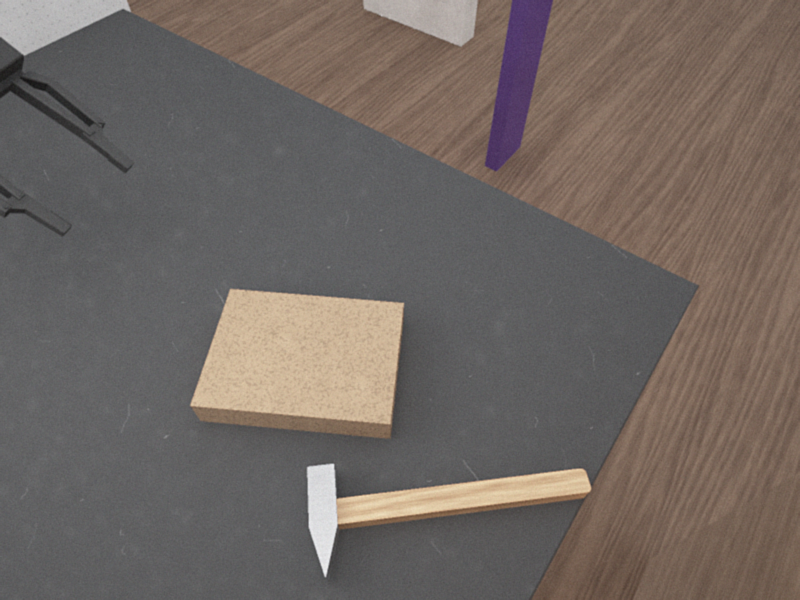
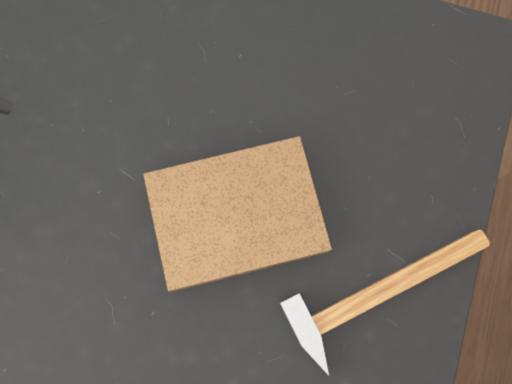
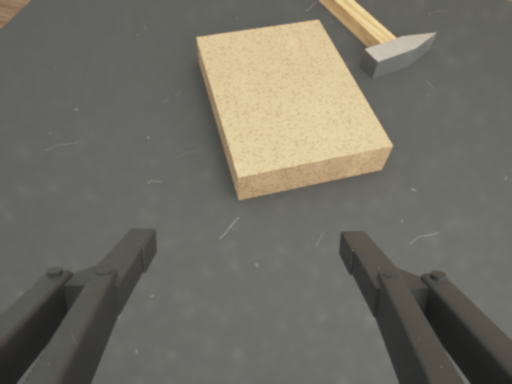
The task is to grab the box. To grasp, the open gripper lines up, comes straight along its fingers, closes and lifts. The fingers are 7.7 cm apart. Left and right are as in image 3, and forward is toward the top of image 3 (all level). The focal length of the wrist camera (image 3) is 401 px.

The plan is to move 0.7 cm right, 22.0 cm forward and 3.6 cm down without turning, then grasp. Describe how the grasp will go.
The fingers miss it, and close on air.

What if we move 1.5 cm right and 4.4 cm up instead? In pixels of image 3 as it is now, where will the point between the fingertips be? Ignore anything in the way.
[293, 181]

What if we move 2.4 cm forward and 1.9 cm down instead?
[248, 214]

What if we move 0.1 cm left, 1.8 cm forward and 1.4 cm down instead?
[246, 221]

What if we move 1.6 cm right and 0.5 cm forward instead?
[286, 230]

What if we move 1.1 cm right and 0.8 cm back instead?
[275, 258]

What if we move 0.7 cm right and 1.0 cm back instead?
[264, 262]

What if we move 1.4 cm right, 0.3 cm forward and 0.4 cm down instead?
[280, 240]

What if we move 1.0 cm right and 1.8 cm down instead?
[269, 259]
